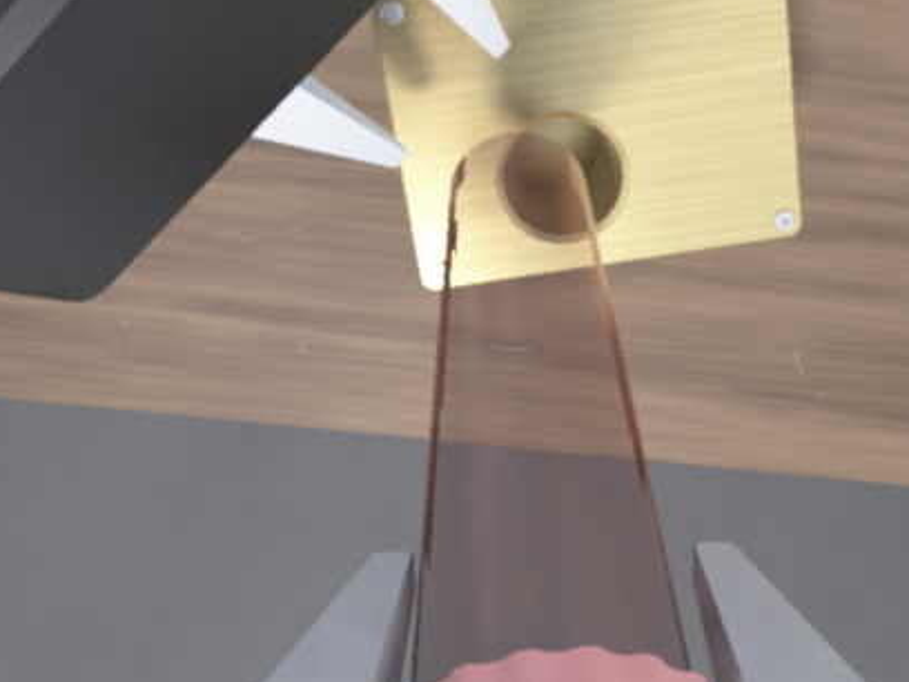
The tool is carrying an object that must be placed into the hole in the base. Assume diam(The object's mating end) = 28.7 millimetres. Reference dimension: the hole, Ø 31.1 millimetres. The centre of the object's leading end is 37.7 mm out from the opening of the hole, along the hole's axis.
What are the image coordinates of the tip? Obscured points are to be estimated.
[517, 192]

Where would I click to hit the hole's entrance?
[563, 179]

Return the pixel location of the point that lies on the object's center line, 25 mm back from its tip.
[522, 257]

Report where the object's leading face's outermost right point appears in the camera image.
[579, 192]

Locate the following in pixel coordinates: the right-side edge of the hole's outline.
[624, 178]

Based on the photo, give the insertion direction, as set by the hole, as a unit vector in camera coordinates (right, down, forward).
[-0.06, -0.24, 0.97]

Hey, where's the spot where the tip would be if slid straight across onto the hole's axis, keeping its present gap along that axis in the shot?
[577, 214]

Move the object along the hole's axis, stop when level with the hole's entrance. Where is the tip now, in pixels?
[513, 160]

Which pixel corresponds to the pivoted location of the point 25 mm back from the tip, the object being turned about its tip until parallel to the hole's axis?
[521, 222]

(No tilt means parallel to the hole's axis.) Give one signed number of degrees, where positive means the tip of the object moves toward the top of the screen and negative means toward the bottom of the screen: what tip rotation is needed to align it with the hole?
-16

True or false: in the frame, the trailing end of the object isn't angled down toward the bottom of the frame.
False

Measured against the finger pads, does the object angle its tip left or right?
Left

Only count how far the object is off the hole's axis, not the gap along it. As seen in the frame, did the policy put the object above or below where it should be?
Above
